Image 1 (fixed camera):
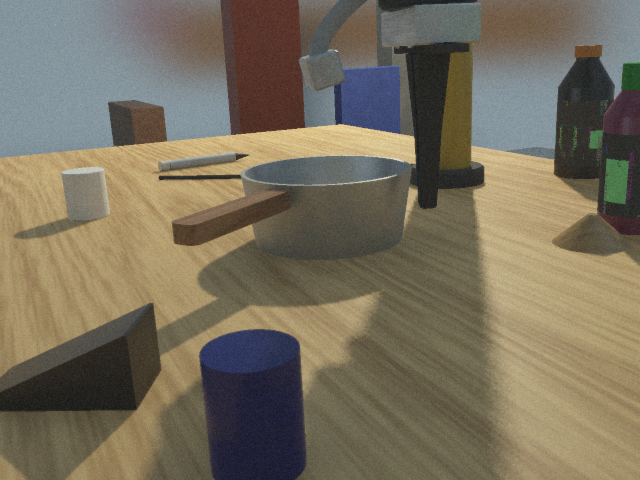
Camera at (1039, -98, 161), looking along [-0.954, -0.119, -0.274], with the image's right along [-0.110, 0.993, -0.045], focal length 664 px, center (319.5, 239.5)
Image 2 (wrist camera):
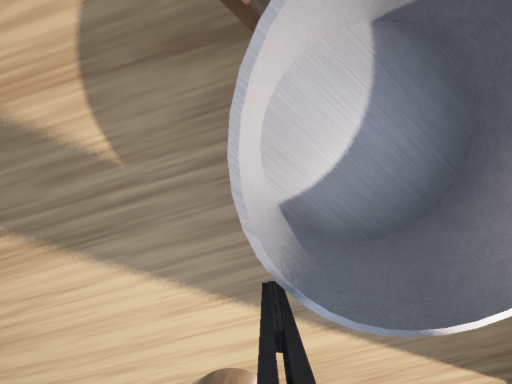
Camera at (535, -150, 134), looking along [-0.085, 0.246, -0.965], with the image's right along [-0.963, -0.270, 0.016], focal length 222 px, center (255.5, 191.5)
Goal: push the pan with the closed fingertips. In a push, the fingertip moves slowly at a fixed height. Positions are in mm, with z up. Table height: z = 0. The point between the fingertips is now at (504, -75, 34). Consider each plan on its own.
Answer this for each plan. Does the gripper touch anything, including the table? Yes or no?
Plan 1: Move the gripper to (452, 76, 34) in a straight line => Yes
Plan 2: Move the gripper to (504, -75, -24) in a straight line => Yes
